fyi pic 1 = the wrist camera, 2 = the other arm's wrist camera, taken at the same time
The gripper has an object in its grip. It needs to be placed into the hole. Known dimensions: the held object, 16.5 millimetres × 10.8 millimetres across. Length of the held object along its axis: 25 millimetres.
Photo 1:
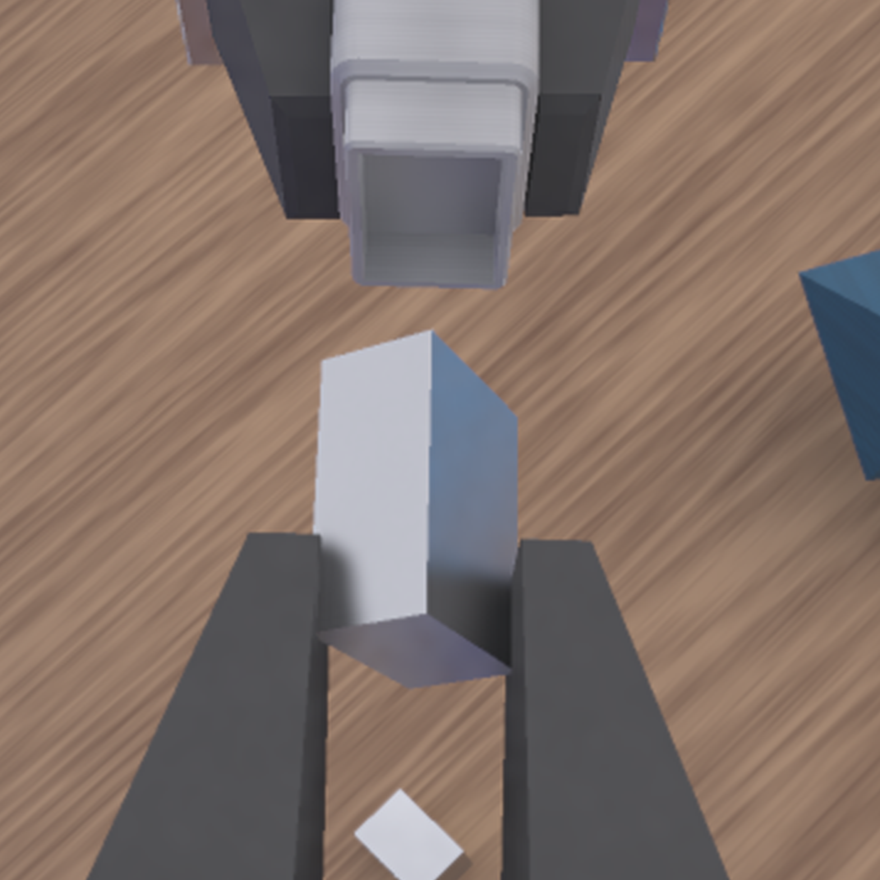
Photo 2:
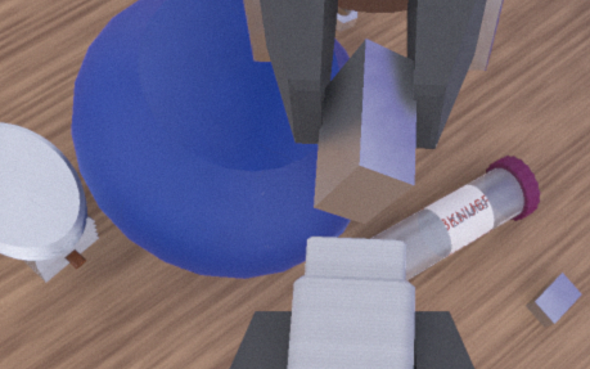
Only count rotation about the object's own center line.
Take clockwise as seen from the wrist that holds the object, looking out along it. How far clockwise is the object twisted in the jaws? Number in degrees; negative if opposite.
-30

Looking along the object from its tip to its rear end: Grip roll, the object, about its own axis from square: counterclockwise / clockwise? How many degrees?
30° clockwise

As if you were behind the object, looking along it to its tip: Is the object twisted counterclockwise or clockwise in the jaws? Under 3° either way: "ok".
counterclockwise

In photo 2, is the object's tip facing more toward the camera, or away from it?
toward

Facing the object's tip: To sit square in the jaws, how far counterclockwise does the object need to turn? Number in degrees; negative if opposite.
30
